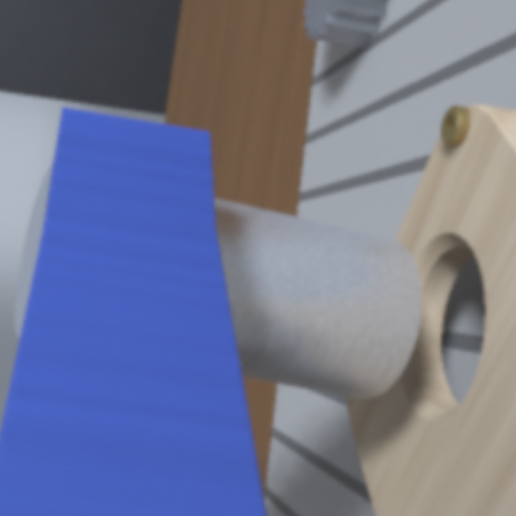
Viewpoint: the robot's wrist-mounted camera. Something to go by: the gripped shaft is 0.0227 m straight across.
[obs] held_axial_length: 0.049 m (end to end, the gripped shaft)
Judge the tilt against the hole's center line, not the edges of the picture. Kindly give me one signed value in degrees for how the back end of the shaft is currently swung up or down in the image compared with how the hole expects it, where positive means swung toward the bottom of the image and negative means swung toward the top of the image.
-3.9°
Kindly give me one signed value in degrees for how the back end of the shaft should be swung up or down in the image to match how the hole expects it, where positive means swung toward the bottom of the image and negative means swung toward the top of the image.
+3.9°
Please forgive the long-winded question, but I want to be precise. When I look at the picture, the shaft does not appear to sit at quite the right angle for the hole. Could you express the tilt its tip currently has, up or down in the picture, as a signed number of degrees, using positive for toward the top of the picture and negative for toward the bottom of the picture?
-3.9°
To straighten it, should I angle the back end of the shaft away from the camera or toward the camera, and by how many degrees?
Away from the camera, 9.1 degrees
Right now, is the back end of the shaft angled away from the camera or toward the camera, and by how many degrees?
Toward the camera, 9.1 degrees
